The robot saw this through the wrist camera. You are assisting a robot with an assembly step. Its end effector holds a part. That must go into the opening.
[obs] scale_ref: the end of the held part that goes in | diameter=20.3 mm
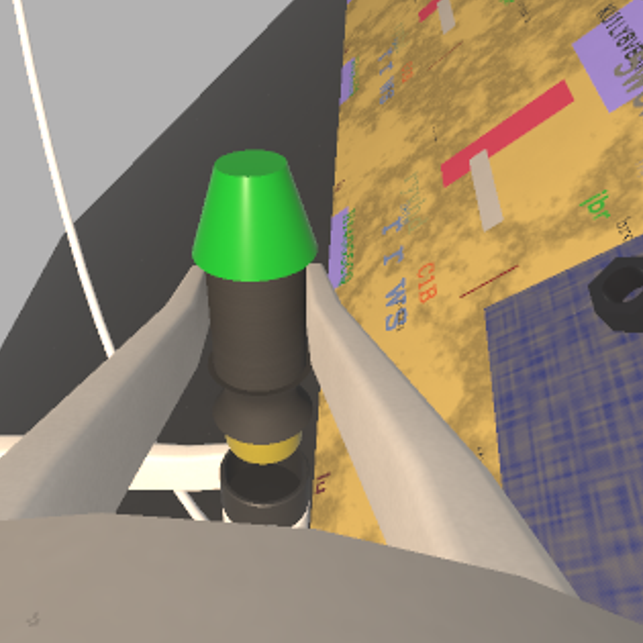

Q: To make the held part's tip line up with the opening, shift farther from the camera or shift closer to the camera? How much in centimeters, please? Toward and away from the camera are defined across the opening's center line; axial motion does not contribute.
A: closer, 0.5 cm
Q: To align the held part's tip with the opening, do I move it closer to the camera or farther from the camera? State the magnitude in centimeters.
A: closer, 0.5 cm
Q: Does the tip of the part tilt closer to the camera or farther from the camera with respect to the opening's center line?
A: closer
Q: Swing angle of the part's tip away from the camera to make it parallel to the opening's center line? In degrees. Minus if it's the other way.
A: 2
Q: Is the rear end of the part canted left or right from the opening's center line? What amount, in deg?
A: left, 1 deg
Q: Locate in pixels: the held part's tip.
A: (263, 436)
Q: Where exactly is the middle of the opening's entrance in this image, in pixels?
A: (264, 468)
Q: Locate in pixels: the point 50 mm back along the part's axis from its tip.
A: (256, 276)
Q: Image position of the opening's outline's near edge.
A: (265, 501)
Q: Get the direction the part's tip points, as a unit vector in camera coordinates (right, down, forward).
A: [0.04, 0.87, 0.49]
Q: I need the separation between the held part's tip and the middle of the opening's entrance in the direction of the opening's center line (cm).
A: 0.6 cm
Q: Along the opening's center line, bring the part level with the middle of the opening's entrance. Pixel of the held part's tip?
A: (264, 452)
